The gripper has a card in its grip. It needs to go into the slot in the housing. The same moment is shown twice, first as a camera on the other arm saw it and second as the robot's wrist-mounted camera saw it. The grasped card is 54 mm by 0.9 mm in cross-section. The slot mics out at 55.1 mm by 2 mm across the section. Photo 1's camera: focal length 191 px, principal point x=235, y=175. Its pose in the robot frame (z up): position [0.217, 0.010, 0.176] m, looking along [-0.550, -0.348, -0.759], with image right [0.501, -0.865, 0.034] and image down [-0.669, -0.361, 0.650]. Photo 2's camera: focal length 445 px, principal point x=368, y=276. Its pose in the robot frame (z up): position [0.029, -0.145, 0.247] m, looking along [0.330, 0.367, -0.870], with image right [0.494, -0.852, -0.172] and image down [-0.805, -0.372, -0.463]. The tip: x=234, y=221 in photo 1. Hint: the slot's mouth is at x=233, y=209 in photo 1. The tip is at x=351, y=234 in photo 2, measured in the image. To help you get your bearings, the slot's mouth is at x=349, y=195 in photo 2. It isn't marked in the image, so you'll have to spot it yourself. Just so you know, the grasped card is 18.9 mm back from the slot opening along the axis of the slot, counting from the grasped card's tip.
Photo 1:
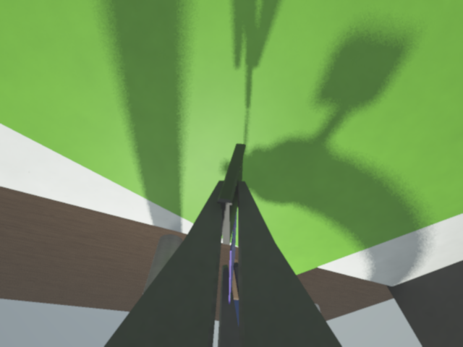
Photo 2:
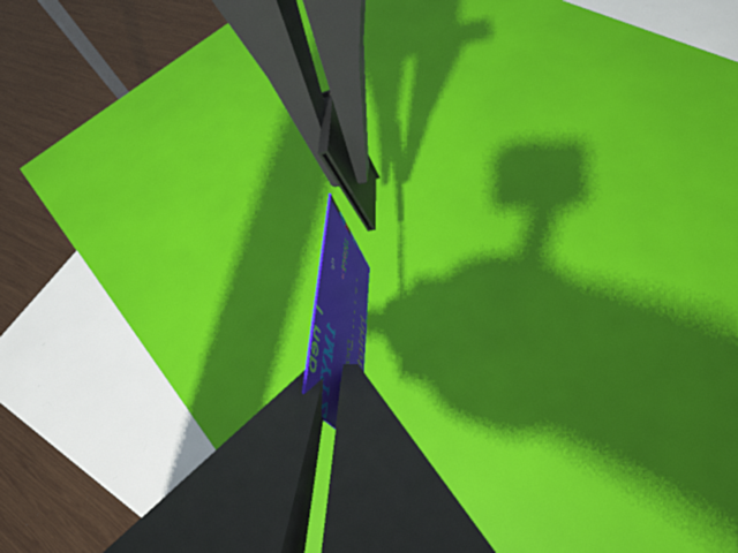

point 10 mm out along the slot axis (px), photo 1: x=233, y=218
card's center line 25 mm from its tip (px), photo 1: x=233, y=240
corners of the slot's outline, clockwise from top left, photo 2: x=322, y=155, x=326, y=154, x=372, y=228, x=368, y=229
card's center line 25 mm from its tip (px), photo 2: x=347, y=280
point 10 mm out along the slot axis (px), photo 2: x=348, y=212
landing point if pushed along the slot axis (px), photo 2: x=353, y=202
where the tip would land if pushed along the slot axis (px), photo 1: x=234, y=205
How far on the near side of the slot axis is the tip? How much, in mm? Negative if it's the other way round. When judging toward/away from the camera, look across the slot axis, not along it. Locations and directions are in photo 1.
-4.7
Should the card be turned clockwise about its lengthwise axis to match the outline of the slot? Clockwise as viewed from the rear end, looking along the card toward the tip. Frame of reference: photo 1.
no
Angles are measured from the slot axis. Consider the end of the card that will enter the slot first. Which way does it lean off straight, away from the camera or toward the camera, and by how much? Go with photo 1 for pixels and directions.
Away from the camera, 3°
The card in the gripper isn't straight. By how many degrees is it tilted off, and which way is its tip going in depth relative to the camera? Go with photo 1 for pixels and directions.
3°, tip away from the camera
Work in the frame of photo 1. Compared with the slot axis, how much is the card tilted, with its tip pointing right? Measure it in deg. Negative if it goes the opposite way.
1
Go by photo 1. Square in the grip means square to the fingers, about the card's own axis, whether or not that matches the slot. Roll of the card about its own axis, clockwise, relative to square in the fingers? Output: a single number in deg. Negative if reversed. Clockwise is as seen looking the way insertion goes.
-19
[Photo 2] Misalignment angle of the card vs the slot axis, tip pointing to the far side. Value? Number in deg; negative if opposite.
3
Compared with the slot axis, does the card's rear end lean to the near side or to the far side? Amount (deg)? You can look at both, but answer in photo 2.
3 degrees to the near side
